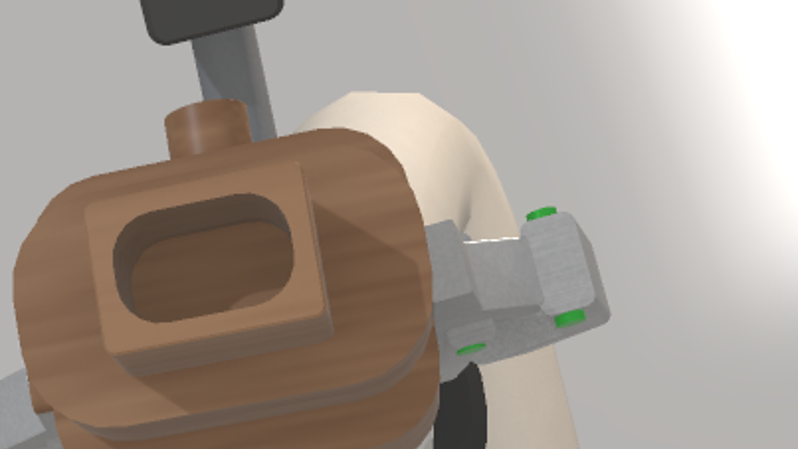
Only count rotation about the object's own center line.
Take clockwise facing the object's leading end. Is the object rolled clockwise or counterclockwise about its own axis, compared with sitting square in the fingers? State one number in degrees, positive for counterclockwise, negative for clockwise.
-5
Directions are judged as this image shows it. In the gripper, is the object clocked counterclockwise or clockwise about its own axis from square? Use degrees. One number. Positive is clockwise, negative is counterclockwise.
5
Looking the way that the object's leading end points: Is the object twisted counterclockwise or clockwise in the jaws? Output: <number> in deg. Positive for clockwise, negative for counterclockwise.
-5
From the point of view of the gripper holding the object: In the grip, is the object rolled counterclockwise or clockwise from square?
Counterclockwise
